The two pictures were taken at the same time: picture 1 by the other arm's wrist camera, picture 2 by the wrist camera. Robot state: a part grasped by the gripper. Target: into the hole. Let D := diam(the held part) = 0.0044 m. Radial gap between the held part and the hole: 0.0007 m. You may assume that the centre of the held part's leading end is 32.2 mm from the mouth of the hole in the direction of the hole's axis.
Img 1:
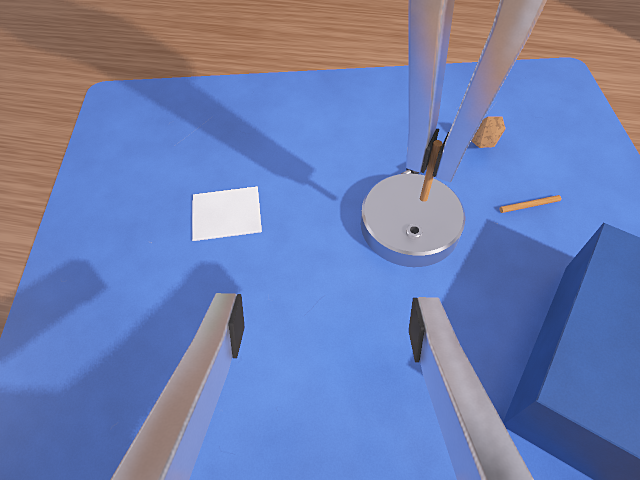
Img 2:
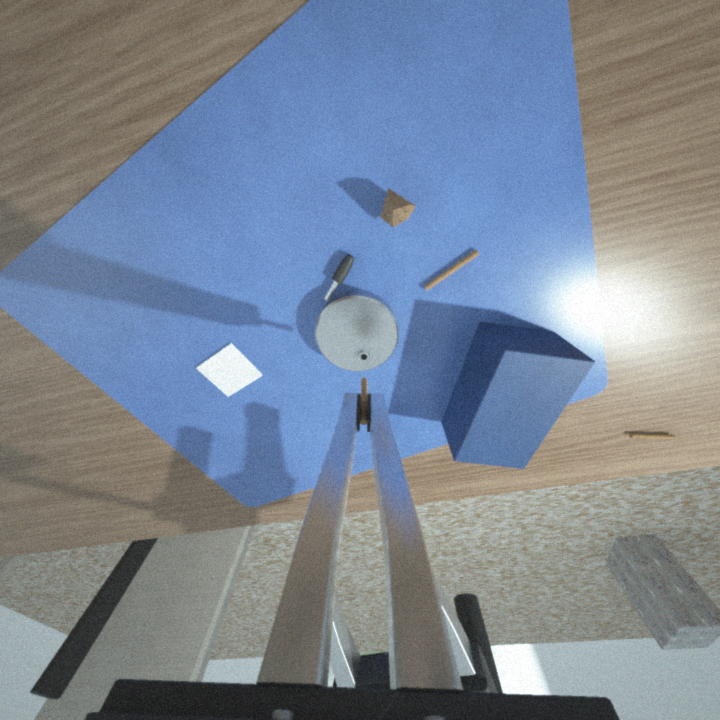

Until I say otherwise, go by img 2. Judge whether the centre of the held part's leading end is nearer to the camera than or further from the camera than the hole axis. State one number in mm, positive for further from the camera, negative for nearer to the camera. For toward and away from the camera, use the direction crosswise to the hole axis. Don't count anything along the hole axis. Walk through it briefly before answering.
Img 2: leading end at [364, 380], hole at [363, 357]
Img 1: leading end at [423, 198], hole at [414, 230]
Let g be the gap along the axis, d the offset away from img 2's camera, and s the offset to the right in img 2
s ≈ 0.6 mm
In img 2 it looks 16.6 mm out along the axis: 0.5 g + 0.87 d = 16.6
In img 1 it looks 18.5 mm out along the axis: 0.59 g - 0.8 d - 0.11 s = 18.5
Solving: g = 32.2 mm, d = 0.6 mm
So: 0.6
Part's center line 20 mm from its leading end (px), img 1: [429, 175]
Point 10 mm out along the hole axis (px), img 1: [416, 220]
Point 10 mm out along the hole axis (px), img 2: [363, 363]
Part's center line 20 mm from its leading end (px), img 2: [364, 397]
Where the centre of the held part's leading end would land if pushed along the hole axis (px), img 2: [364, 357]
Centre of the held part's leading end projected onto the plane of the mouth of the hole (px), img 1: [415, 231]
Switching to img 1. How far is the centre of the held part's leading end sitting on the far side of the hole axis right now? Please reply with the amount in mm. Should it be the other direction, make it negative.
-0.6
